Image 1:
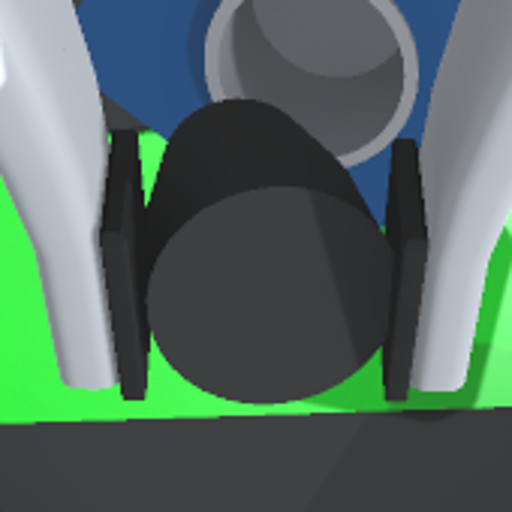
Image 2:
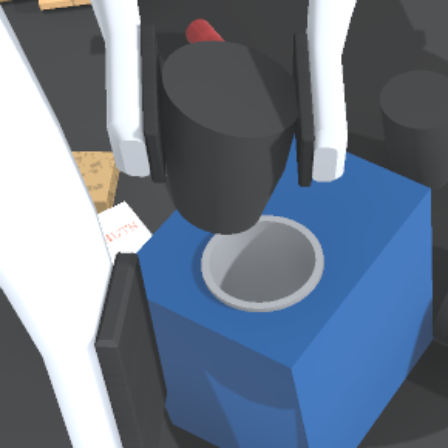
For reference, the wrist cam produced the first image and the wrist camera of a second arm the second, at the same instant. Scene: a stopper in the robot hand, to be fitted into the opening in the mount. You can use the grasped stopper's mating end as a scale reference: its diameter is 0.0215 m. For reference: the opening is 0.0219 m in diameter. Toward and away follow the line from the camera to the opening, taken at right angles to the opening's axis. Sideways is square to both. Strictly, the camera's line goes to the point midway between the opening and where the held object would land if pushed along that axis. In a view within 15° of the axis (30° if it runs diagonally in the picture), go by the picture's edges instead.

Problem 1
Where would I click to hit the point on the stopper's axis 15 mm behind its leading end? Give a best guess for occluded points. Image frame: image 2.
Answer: [226, 139]
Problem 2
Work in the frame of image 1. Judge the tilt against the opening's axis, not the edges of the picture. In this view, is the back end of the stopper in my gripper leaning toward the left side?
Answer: No
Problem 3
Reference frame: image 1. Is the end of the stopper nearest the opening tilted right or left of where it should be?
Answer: left
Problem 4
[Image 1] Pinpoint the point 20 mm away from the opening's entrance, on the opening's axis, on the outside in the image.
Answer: [289, 145]
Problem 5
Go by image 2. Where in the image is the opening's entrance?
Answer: [262, 260]
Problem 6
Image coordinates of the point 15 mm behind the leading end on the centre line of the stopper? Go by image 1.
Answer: [258, 242]
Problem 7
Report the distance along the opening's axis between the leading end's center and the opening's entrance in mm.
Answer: 20.5 mm
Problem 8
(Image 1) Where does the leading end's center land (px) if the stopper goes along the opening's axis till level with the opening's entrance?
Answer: [266, 94]
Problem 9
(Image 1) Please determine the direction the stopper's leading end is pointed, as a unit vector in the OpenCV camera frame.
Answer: [-0.24, -0.62, 0.74]
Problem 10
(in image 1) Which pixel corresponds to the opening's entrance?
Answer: [311, 72]
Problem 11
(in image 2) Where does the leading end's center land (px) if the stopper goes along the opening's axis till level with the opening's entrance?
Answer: [237, 275]
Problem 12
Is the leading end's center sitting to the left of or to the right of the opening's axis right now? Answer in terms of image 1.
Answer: left
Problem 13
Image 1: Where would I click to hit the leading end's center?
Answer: [238, 171]
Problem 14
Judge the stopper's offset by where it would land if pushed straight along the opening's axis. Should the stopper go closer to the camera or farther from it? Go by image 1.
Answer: Closer
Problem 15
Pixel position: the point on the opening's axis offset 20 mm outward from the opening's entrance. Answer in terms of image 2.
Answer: [245, 188]
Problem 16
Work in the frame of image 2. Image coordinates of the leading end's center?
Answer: [218, 201]
